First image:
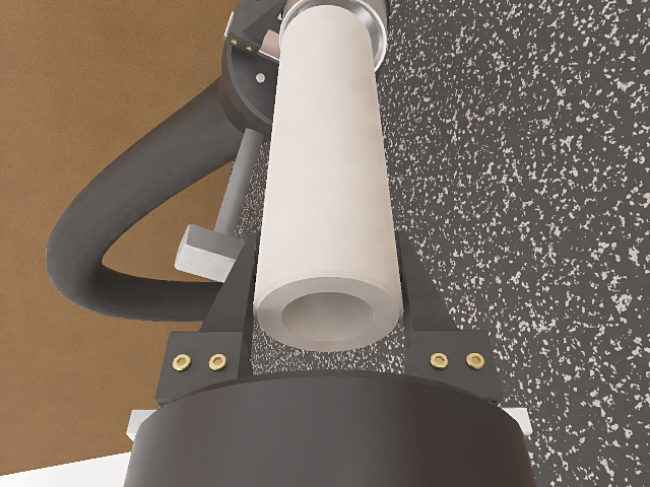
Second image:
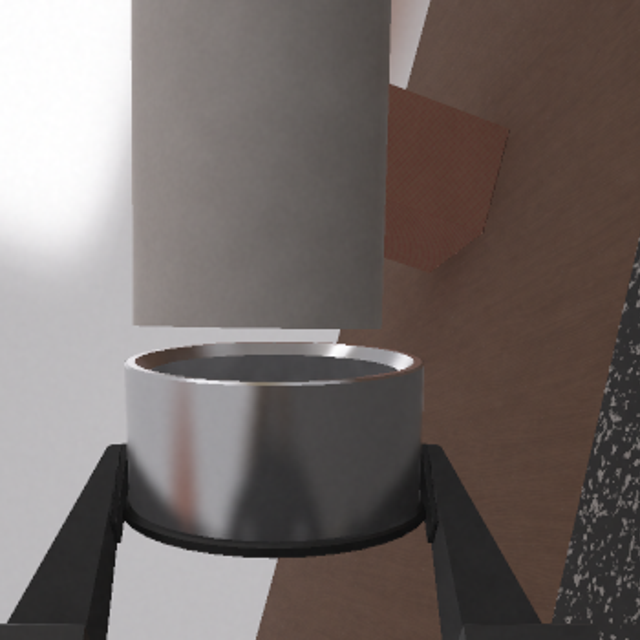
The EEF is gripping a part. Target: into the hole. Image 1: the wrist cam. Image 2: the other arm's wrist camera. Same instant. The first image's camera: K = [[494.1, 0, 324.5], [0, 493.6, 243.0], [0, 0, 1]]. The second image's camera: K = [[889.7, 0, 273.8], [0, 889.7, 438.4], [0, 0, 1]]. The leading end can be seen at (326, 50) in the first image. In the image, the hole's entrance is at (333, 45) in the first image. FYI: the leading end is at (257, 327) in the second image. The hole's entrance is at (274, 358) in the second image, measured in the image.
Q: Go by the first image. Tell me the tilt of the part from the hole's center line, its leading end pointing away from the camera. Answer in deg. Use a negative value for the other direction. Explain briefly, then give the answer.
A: If it were straight, the part would be seen about 33° from end-on
It's seen about 29° from end-on
Its rear end leans 33 - 29 = 4° toward the camera, so its leading end points away from the camera
Final answer: 4

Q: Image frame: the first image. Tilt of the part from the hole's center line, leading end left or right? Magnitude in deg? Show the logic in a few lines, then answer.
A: Leading end at (326, 50)
50 mm back along its center line: (326, 120)
If it were straight, that would be at (319, 128)
The difference has a component of 6.7 px right
At about 2.7 px/mm, that's 6.7 / 2.7 = 2.5 mm
Its rear end leans asin(2.5 / 50) = 3° that way, so its leading end points left
Final answer: left, 3°

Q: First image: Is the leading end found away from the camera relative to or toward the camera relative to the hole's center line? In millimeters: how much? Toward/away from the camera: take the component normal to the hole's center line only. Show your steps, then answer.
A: The first image: leading end at (326, 50), hole at (333, 45)
The second image: leading end at (257, 327), hole at (274, 358)
Let g be the gap along the axis, d the offset away from the first image's camera, and s the offset to the right in the first image
s ≈ -2.7 mm
In the first image it looks 2.4 mm out along the axis: 0.54 g + 0.84 d + 0.01 s = 2.4
In the second image it looks 5.0 mm out along the axis: 0.99 g - 0.12 d + 0.05 s = 5.0
Solving: g = 5.1 mm, d = -0.4 mm
Final answer: toward, 0.4 mm

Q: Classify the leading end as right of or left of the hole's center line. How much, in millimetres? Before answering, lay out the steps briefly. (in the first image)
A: Leading end at (326, 50), hole at (333, 45)
Gap along the axis ≈ 5.1 mm
Pushed straight in, it lands at (327, 43)
Its miss has a component of 6.2 px left
Scale that way ≈ 2.28 px/mm
Offset = 6.2 / 2.28 = 2.7 mm
Final answer: left, 2.7 mm
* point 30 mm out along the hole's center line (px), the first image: (329, 88)
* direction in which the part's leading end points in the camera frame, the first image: [0.00, -0.77, 0.64]
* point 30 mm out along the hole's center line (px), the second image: (274, 163)
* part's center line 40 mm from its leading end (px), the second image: (260, 62)
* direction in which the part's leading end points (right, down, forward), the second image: [-0.01, 0.99, 0.13]
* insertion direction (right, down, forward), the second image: [0.00, 0.97, 0.22]
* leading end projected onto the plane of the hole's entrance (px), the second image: (257, 359)
